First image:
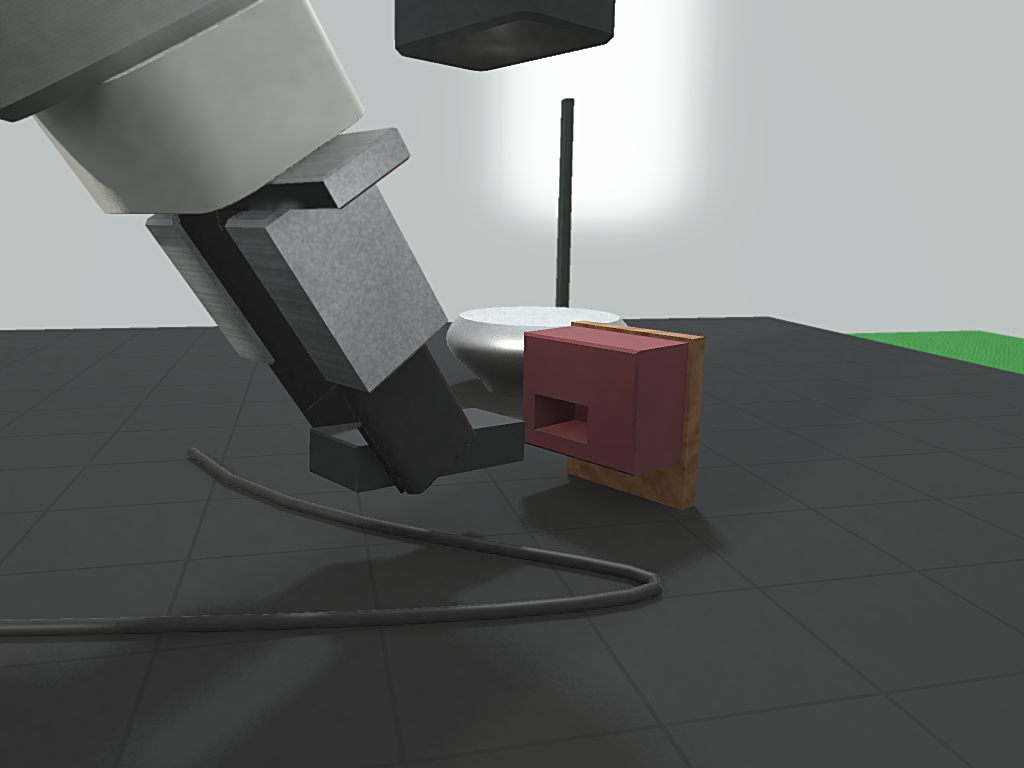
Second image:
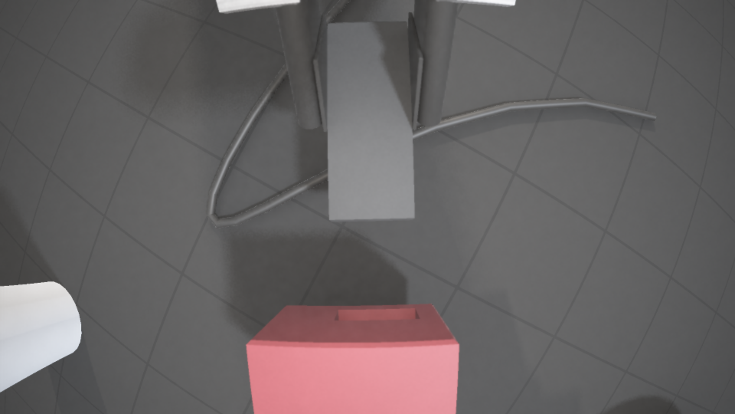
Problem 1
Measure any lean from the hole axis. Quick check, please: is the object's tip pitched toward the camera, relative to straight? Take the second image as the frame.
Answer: No

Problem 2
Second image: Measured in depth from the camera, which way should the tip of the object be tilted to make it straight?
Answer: Toward the camera

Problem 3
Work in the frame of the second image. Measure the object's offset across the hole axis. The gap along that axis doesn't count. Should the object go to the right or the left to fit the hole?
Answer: It should go to the right.

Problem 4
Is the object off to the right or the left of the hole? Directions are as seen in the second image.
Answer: It's off to the left.

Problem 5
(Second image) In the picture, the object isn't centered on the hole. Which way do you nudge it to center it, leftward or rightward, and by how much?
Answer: Rightward, 0.9 mm
